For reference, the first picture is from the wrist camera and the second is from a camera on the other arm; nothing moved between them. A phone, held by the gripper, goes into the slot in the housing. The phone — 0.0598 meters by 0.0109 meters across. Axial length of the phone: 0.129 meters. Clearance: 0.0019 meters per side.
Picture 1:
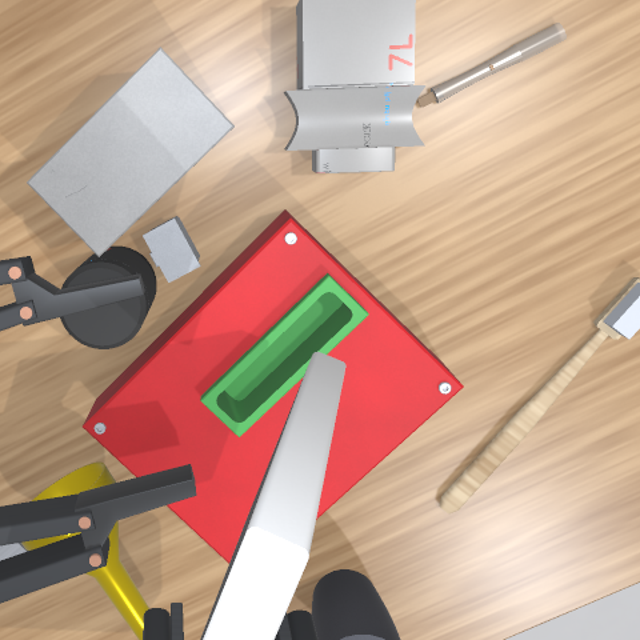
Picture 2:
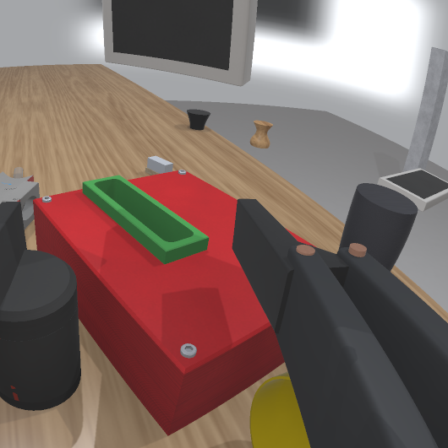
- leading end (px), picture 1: [296, 440]
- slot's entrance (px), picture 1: [283, 358]
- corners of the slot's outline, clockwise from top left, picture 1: [212, 401], [329, 288], [356, 314], [239, 426]
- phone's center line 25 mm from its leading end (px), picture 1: [287, 468]
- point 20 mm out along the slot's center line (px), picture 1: [286, 373]
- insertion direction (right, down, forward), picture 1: [0.09, -0.18, 0.98]
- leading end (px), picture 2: [173, 68]
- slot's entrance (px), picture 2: [138, 205]
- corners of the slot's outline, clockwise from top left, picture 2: [91, 182], [117, 177], [197, 234], [168, 243]
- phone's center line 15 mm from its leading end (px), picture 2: [174, 31]
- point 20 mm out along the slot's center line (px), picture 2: [141, 163]
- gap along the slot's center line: 61.3 mm
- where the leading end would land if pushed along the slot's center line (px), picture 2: [160, 208]
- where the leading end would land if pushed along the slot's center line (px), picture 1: [285, 383]

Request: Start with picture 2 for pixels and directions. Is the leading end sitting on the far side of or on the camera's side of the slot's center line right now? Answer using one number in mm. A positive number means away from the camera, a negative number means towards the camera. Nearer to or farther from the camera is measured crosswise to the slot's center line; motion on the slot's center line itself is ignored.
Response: -0.6

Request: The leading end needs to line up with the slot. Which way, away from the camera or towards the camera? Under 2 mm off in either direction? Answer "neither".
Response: neither

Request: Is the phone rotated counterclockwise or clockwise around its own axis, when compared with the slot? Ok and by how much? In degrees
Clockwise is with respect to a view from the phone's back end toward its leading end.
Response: 24° counterclockwise

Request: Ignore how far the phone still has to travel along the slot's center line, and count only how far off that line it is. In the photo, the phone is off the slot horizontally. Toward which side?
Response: The right side

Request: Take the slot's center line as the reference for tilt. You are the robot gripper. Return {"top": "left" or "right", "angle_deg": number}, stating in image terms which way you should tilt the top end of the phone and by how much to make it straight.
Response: {"top": "right", "angle_deg": 3}

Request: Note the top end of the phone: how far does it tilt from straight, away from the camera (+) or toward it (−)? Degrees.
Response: -10°

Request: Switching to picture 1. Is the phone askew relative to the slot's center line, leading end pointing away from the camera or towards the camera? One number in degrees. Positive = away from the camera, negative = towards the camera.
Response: 4

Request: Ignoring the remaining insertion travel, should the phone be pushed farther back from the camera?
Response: No.

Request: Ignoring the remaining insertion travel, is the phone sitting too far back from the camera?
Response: Yes.
